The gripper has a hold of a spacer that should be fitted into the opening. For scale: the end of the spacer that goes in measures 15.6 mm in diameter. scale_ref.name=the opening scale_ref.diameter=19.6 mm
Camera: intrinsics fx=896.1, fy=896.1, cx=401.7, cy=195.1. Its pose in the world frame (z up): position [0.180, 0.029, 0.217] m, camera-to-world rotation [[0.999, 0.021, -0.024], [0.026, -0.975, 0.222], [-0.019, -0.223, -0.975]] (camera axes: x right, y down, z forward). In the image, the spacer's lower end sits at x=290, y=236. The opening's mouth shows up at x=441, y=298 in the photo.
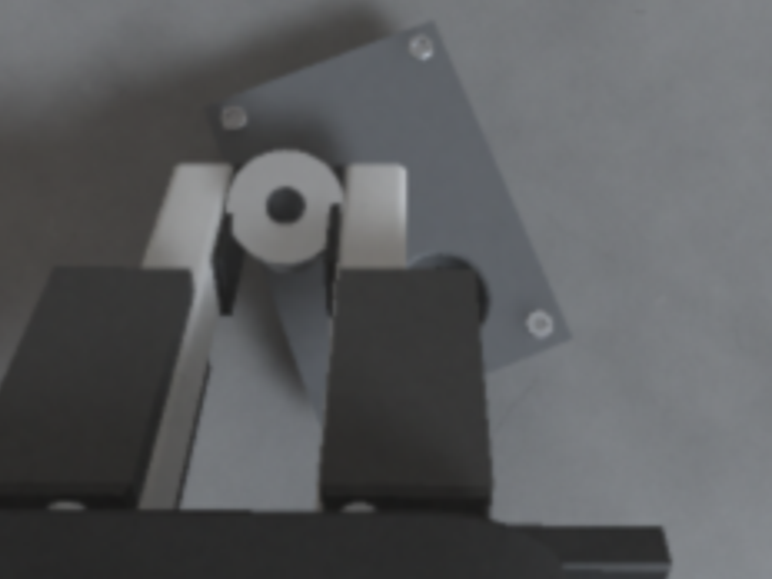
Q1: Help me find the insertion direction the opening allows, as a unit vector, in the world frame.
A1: [0.00, 0.00, -1.00]
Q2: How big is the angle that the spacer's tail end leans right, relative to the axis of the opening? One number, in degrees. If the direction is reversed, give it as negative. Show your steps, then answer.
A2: Leading end at x=290, y=236
20 mm back along its center line: x=286, y=212
If it were straight, that would be at x=275, y=217
The difference has a component of 11.0 px right
At about 5.4 px/mm, that's 11.0 / 5.4 = 2.0 mm
Its tail end leans asin(2.0 / 20) = 6° that way, so its leading end points left
Final answer: +6
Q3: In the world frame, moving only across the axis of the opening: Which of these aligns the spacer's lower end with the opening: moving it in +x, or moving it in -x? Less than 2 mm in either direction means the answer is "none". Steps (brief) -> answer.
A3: Move right ≈ 31.2 mm, along [1.00, 0.03, 0.00]
Move down in the image ≈ 11.8 mm, along [0.03, -1.00, 0.00]
x: 31.2 × 1.0 + 11.8 × 0.03 = 31.6 mm
Final answer: +x
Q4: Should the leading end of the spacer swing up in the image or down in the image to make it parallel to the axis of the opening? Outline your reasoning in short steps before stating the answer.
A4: Leading end at x=290, y=236
20 mm back along its center line: x=286, y=212
If it were straight, that would be at x=275, y=217
The difference has a component of 5.3 px up in the image
At about 5.3 px/mm, that's 5.3 / 5.3 = 1.0 mm
Its tail end leans asin(1.0 / 20) = 3° that way, so its leading end points down in the image
Final answer: Up
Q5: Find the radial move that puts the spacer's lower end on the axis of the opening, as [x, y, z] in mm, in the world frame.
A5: [31.5, -10.9, 0.0]
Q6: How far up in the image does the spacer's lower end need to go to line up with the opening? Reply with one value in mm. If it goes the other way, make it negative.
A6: -11.8
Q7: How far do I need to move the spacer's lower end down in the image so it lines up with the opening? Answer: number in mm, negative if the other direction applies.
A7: +11.8
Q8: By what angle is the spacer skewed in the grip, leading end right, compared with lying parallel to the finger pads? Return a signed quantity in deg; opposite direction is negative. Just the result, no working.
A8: -5
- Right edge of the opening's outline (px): x=487, y=298
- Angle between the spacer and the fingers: 54°
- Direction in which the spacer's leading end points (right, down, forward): [-0.08, 0.27, 0.96]
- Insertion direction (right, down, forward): [0.02, 0.22, 0.97]
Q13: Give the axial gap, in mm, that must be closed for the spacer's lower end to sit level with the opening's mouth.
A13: Can't tell exactly from nearly end-on: probably 3 to 23 mm. A side view would help.
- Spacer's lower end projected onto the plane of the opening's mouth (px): x=296, y=244
